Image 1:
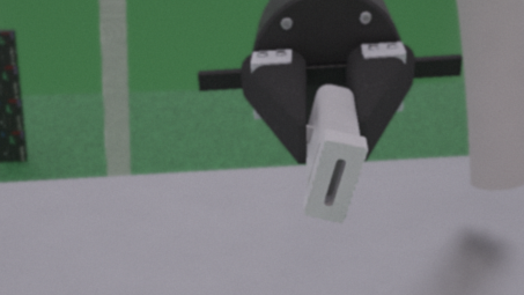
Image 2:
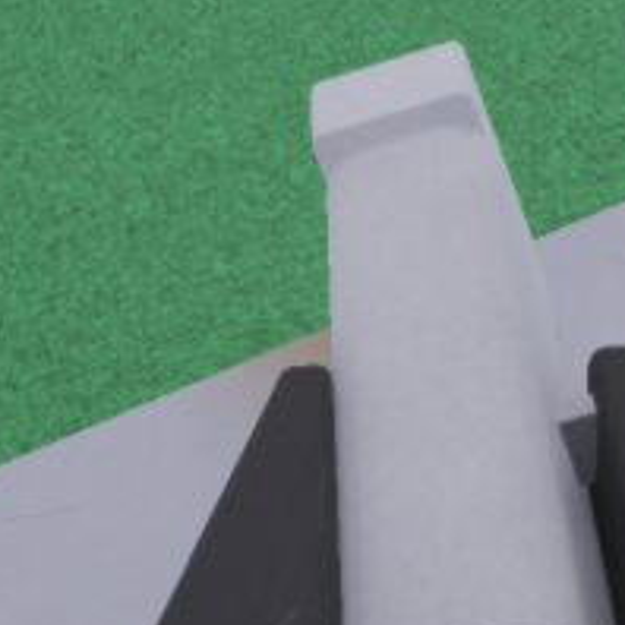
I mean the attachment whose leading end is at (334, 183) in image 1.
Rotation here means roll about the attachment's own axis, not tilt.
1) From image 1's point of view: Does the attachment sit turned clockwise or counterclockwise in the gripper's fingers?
clockwise

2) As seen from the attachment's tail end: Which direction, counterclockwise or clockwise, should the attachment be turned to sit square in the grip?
clockwise
